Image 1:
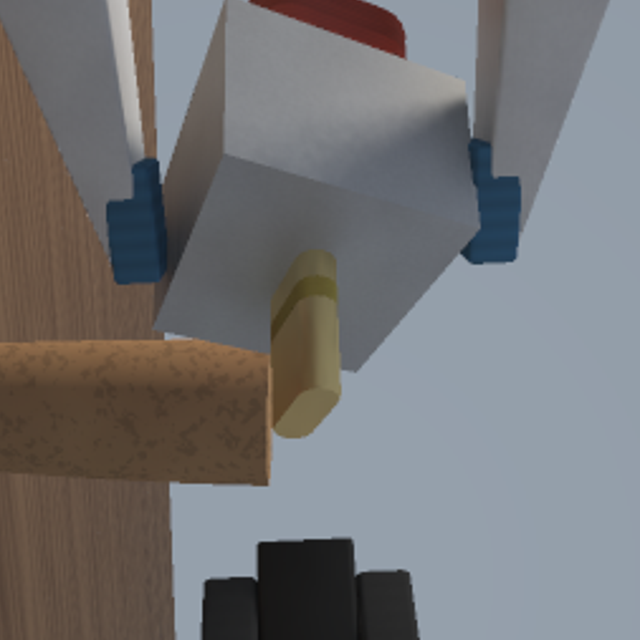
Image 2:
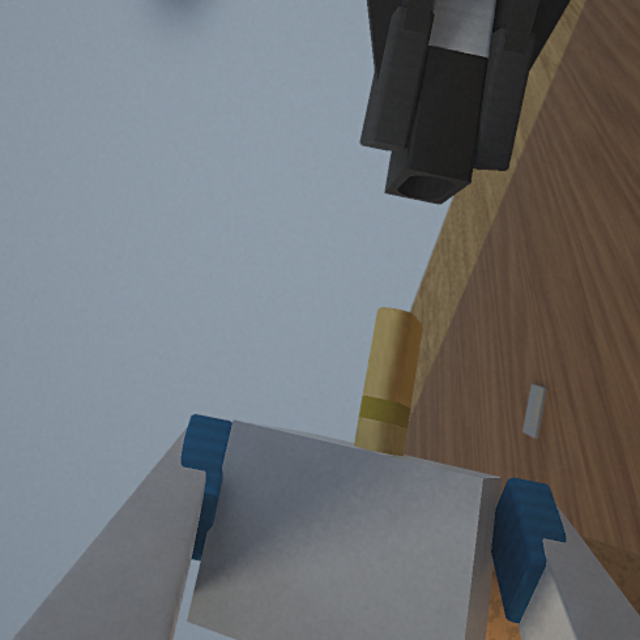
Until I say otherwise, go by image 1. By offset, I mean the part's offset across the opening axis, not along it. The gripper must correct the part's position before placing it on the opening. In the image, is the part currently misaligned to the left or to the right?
To the right
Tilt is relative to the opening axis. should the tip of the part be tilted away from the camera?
no
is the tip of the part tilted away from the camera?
yes
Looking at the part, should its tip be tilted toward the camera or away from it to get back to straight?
toward
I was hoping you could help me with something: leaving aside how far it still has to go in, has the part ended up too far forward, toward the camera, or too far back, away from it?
forward
